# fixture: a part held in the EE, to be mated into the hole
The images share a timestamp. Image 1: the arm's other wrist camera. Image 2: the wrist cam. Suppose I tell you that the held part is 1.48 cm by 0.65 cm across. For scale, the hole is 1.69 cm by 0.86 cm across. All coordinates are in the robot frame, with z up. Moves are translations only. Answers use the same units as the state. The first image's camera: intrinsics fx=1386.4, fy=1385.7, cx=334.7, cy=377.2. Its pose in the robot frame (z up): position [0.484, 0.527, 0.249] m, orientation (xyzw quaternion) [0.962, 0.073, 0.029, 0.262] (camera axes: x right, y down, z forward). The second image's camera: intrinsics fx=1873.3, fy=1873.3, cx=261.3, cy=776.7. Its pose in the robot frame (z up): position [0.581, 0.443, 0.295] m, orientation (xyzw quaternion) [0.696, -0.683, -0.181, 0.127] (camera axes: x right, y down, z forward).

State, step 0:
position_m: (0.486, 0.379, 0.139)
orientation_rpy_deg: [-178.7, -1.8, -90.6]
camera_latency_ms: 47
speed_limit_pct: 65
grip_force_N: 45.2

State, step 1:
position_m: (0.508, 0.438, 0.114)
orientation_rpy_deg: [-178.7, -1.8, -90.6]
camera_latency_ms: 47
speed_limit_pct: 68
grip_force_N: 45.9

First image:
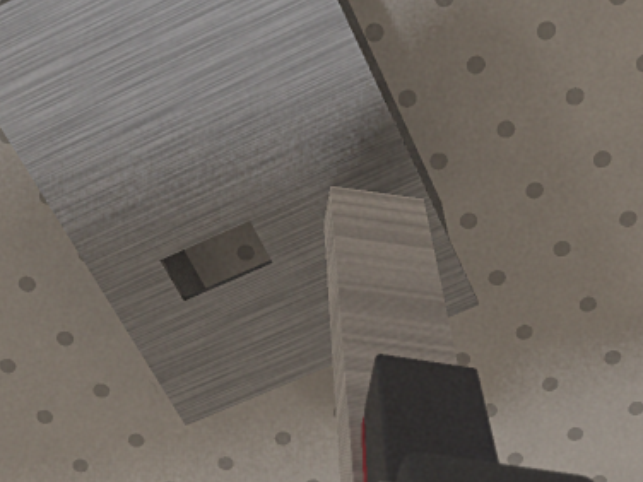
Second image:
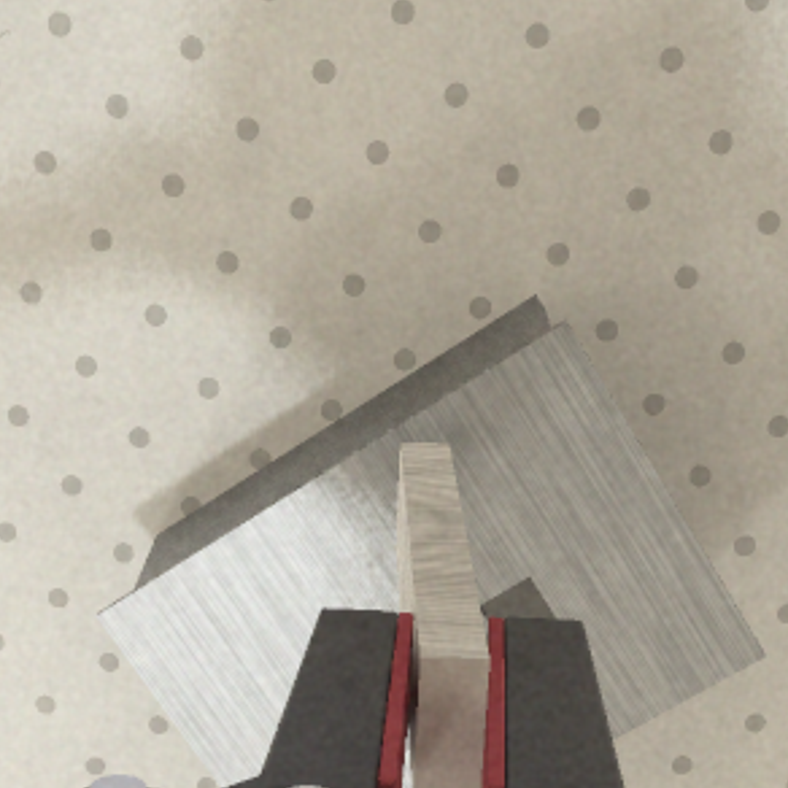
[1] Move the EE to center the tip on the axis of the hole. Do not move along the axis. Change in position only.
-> (-0.024, -0.017, 0.000)
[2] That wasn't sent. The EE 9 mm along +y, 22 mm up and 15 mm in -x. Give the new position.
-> (0.493, 0.447, 0.136)
